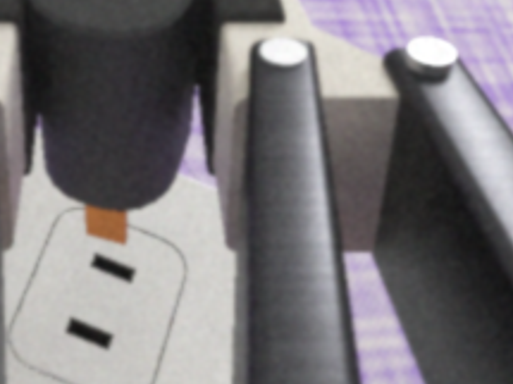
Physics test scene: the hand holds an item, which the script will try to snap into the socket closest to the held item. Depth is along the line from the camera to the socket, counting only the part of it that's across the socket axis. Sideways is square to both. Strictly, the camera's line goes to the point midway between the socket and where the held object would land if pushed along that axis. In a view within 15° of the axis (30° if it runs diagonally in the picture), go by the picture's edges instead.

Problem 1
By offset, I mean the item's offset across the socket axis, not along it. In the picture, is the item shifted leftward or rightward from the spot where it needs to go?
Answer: It's shifted leftward.
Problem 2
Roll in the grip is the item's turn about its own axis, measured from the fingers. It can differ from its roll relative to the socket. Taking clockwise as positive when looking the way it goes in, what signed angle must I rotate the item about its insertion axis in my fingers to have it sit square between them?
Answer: -17°
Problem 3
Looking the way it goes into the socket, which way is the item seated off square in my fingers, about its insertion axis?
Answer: Clockwise
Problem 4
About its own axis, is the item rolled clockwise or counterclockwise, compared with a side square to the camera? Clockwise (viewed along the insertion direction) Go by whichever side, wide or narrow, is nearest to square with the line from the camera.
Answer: clockwise
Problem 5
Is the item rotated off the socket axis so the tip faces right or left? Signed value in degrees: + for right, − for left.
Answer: 12
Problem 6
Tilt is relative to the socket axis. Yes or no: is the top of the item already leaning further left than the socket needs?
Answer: yes
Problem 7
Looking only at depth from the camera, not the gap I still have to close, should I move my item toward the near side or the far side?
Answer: Toward the near side.
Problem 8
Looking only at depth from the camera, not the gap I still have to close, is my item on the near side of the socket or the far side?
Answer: It's on the far side.
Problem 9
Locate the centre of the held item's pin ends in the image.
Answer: (119, 202)
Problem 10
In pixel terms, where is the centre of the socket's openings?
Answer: (101, 299)
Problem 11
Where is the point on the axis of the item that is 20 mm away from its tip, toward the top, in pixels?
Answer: (119, 128)
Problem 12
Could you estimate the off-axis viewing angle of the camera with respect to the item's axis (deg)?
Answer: 31°
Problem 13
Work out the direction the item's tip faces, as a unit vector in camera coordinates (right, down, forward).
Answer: [0.00, 0.68, 0.73]
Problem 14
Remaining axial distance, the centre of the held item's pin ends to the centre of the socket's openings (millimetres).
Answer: 20.8 mm
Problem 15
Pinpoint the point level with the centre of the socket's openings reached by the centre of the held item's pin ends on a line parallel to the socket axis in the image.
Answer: (92, 263)
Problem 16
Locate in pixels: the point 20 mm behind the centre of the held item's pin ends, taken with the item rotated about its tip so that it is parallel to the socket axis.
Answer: (150, 132)
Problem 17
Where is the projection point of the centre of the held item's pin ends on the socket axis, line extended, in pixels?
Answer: (130, 241)
